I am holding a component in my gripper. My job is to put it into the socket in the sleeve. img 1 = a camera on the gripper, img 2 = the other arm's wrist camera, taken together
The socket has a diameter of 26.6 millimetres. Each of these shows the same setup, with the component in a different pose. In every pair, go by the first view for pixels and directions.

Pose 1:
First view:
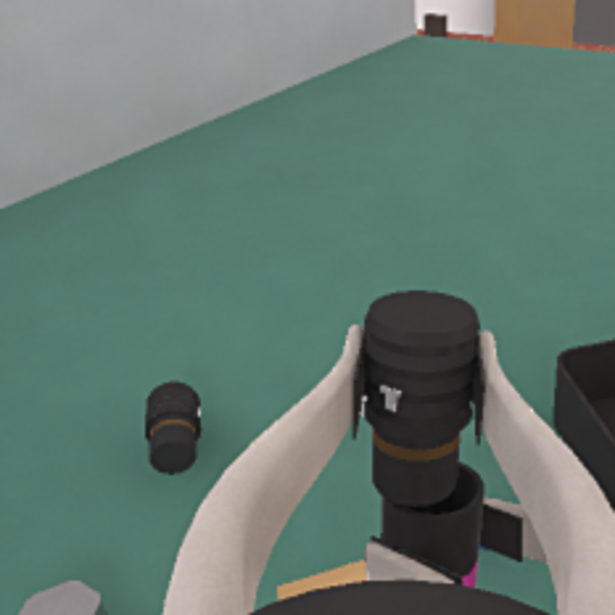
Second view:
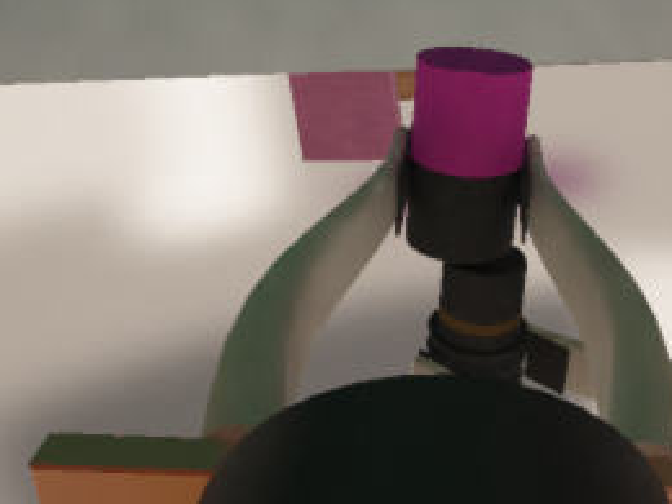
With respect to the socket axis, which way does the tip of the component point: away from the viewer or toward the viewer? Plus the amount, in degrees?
0°
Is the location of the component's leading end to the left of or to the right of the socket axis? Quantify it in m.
Left, 0.0057 m
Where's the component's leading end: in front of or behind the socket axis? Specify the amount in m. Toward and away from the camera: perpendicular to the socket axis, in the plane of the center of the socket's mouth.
In front, 0.0057 m

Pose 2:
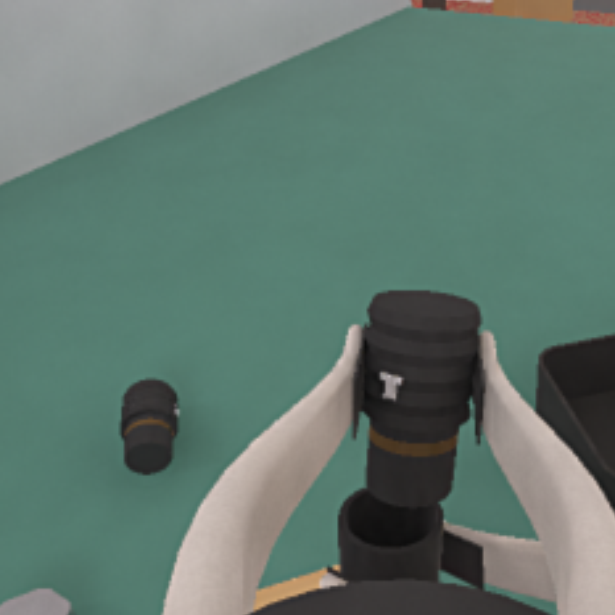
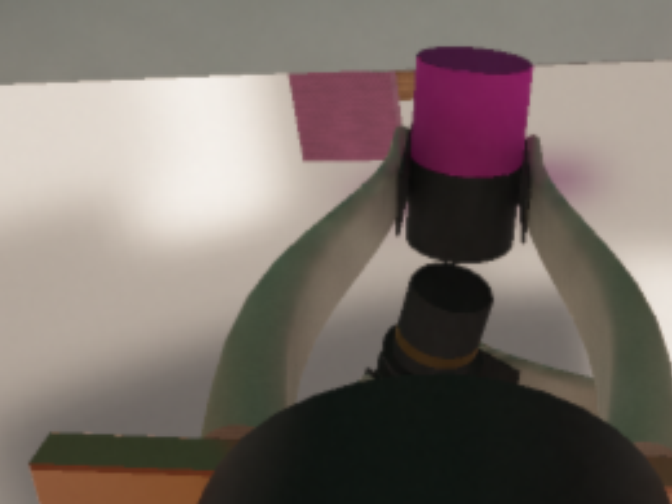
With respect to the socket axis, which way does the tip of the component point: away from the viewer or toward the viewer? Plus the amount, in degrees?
Toward, 11°
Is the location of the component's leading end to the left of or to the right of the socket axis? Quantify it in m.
Right, 0.0045 m
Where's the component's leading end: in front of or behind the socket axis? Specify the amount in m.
In front, 0.0026 m

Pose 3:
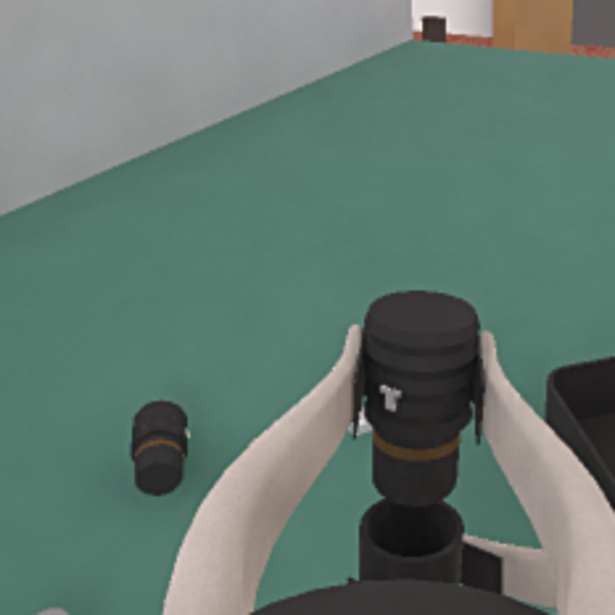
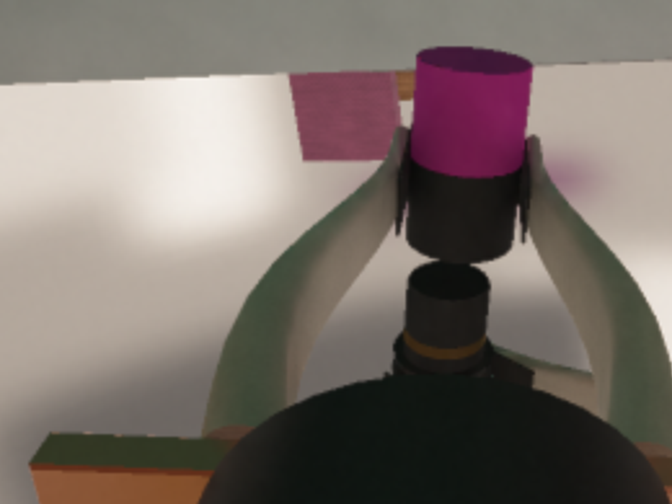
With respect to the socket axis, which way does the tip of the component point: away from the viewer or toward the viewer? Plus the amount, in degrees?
0°
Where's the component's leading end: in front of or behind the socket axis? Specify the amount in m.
Behind, 0.0024 m

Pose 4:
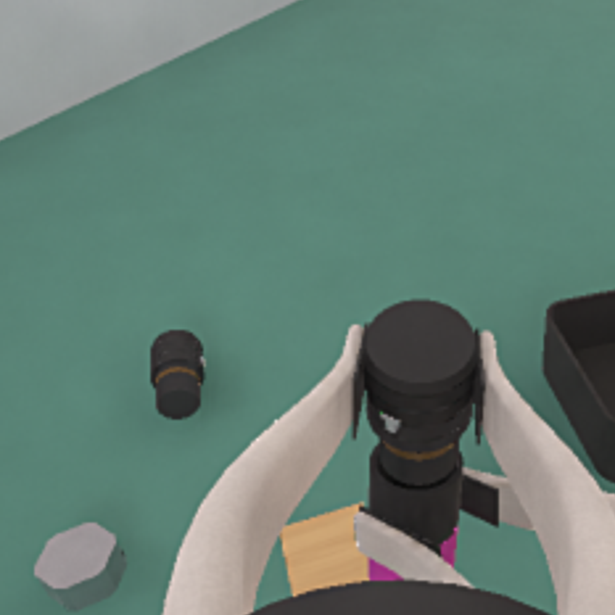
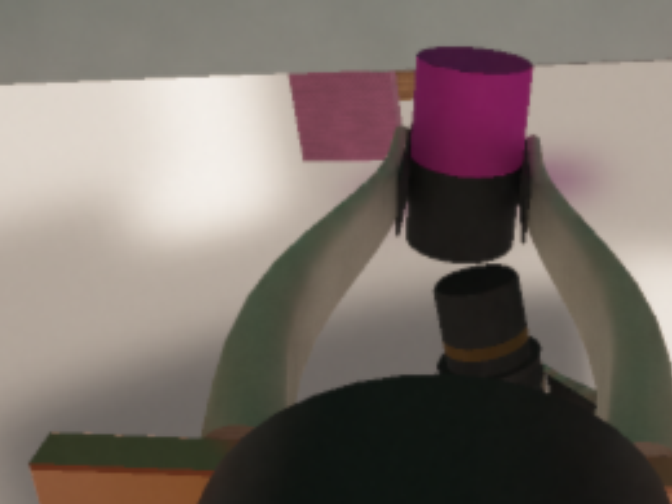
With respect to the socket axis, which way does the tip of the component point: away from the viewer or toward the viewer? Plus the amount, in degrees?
Away, 17°
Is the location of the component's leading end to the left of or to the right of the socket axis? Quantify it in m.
Right, 0.0006 m
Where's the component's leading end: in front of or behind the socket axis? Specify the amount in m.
In front, 0.0072 m
